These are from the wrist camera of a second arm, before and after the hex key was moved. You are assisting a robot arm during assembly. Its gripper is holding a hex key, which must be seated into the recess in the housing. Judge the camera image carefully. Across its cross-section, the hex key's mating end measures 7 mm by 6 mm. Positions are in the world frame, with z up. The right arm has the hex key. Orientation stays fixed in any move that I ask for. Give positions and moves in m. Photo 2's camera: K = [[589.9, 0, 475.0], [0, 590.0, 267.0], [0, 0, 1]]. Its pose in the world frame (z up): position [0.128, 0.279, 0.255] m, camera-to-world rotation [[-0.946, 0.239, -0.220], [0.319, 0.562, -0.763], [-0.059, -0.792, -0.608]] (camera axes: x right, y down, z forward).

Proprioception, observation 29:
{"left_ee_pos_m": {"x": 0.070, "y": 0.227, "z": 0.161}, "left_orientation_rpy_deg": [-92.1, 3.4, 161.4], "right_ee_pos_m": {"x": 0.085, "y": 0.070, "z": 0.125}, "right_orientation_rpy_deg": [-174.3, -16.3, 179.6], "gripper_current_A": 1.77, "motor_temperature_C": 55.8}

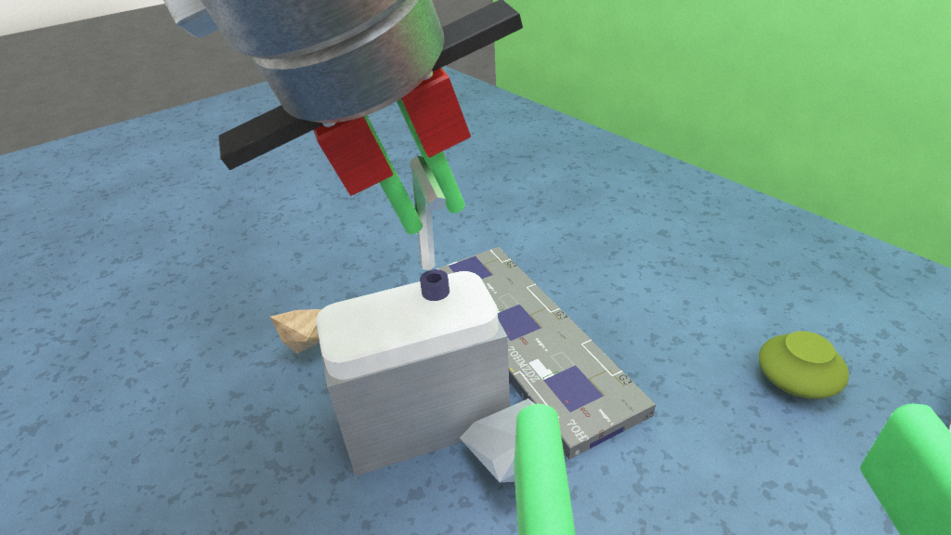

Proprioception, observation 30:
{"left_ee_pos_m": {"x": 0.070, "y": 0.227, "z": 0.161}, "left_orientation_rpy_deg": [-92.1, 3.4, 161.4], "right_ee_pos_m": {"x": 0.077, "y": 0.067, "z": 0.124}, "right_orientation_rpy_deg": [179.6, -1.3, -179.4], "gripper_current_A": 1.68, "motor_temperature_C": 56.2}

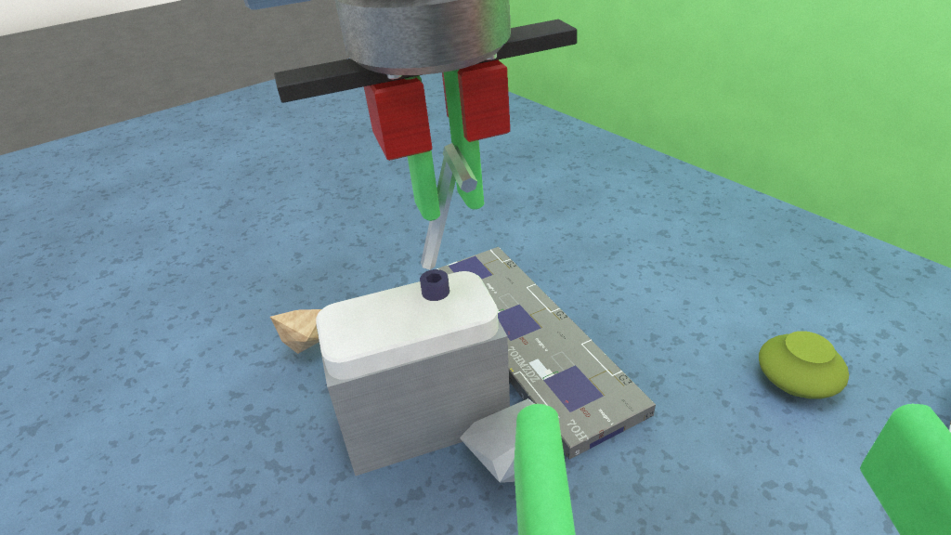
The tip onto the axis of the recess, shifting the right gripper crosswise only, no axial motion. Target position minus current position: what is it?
{"x": -0.001, "y": 0.003, "z": 0.000}
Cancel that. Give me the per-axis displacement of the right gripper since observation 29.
{"x": -0.008, "y": -0.003, "z": -0.001}
